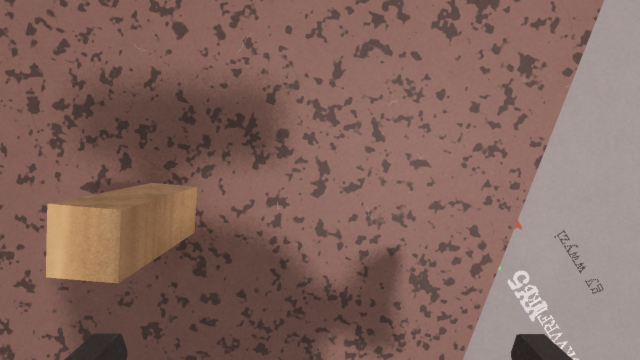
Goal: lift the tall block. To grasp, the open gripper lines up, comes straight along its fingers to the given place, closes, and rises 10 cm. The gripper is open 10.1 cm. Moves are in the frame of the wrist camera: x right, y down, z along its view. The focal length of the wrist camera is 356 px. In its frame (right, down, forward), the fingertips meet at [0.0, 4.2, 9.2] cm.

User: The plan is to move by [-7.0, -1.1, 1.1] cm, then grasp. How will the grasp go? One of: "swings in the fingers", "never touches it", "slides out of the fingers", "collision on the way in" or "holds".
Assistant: never touches it
